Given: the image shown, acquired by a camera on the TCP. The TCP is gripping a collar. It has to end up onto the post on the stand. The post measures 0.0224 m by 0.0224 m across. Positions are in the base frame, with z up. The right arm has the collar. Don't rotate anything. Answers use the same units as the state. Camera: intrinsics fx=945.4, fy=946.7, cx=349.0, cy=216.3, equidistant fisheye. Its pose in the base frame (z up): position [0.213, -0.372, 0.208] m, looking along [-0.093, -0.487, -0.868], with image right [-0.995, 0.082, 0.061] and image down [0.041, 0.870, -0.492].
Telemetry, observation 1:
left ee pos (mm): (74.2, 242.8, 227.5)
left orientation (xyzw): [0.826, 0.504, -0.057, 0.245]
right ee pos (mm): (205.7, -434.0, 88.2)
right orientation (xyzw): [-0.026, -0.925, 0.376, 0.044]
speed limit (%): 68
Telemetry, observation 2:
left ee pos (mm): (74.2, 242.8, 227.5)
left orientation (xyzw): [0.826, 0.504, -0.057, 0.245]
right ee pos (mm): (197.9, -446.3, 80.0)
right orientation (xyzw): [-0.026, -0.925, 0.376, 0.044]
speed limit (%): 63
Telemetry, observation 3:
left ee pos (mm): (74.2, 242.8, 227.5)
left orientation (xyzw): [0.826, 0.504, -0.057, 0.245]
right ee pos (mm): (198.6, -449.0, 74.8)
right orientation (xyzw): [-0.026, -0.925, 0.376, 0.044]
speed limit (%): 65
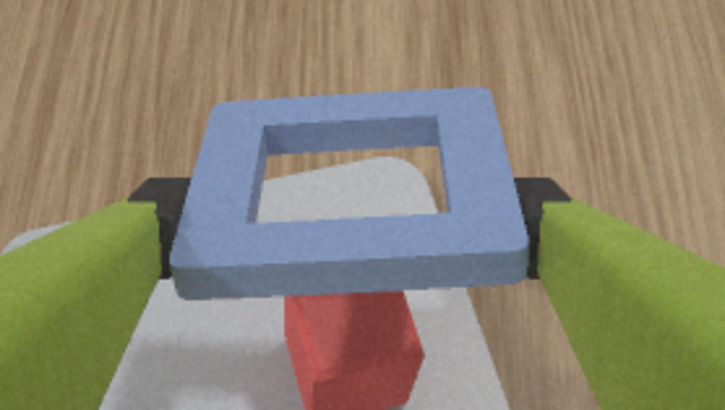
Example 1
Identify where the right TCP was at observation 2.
(197.9, -446.3, 80.0)
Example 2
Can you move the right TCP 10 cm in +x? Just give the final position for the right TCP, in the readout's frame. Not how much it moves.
(298.6, -449.0, 74.8)
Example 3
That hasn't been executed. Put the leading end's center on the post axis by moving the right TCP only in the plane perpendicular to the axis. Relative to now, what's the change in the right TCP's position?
(-3.0, 2.0, 0.0)
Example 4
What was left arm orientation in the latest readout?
[0.826, 0.504, -0.057, 0.245]
